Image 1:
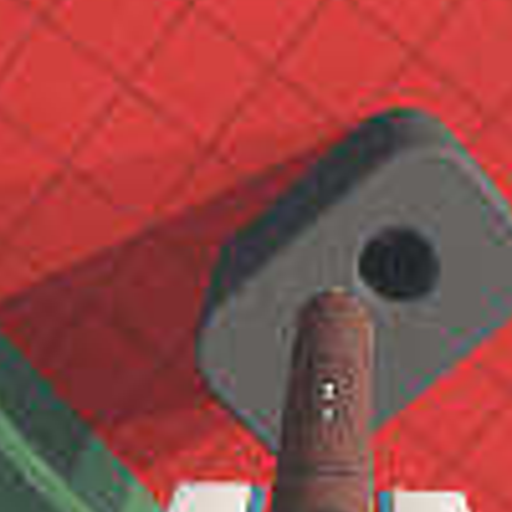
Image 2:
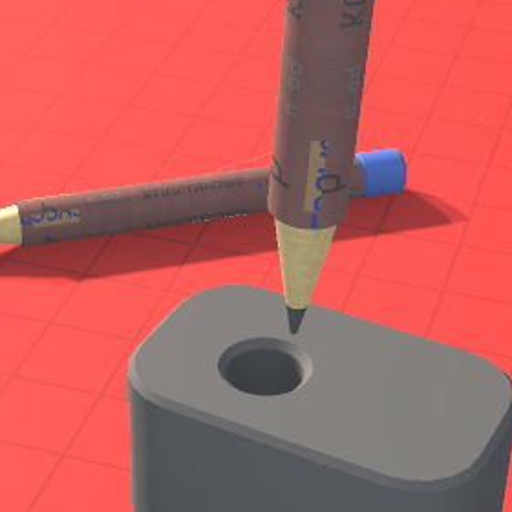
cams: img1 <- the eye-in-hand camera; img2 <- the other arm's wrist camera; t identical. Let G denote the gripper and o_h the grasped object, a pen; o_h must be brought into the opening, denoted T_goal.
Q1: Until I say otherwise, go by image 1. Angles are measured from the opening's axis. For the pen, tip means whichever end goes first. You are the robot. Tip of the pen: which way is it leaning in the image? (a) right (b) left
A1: a
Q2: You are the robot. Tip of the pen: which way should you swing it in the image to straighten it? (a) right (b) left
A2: b
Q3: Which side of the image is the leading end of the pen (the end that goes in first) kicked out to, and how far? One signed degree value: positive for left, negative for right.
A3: -2°
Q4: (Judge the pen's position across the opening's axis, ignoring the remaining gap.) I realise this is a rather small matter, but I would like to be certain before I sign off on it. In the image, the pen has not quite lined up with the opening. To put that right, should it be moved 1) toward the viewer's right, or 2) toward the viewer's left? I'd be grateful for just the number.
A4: 1
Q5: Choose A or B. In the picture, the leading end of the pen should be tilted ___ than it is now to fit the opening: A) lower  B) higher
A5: A
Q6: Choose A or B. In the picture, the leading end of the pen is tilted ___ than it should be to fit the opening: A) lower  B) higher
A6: B
